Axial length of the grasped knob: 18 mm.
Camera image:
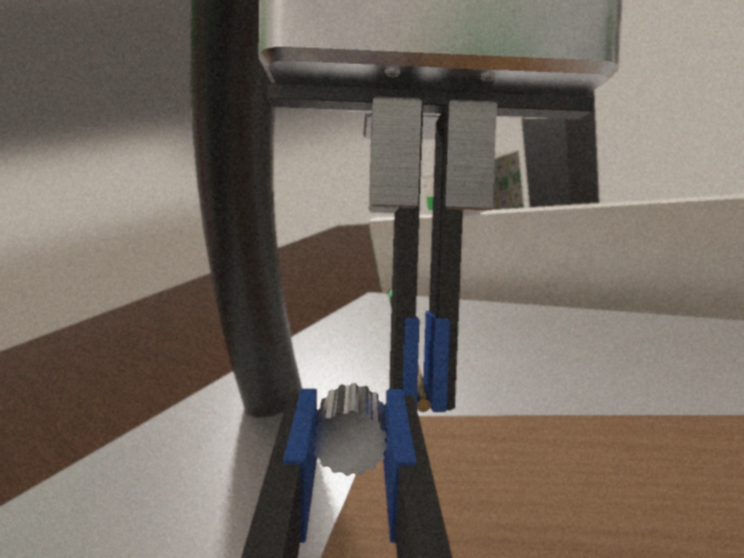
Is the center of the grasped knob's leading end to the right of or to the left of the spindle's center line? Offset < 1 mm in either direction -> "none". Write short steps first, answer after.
Leading end at (351, 413), spindle at (423, 406)
Gap along the axis ≈ 17.0 mm
Pushed straight on, it lands at (352, 388)
Its miss has a component of 68.6 px to the left
Scale that way ≈ 2.56 px/mm
Offset = 68.6 / 2.56 = 26.8 mm
So: Left
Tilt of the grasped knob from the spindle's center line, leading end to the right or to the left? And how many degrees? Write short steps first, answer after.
Leading end at (351, 413)
10 mm back along its center line: (350, 429)
If it were straight, that would be at (351, 429)
The difference has a component of 0.4 px to the left
At about 3.03 px/mm, that's 0.4 / 3.03 = 0.1 mm
Its tail end leans asin(0.1 / 10) = 1° that way, so its leading end points to the right
So: Right, 1°
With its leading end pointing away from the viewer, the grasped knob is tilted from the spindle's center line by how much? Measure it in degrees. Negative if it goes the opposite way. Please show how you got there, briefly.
If it were straight, the grasped knob would be seen about 32° from end-on
It's seen about 32° from end-on
Its tail end leans 32 - 32 = 0°
So: 0
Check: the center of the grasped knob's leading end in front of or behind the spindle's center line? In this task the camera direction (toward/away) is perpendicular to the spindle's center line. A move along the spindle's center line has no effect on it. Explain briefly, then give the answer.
Leading end at (351, 413), spindle at (423, 406)
Gap along the axis ≈ 17.0 mm
Pushed straight on, it lands at (352, 388)
Its miss has a component of 25.4 px toward the viewer
Scale that way ≈ 2.29 px/mm
Offset = 25.4 / 2.29 = 11.1 mm
So: In front
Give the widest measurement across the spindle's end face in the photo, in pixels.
15 px
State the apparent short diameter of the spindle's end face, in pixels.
13 px
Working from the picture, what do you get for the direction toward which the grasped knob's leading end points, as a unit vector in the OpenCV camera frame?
[-0.01, -0.26, 0.97]
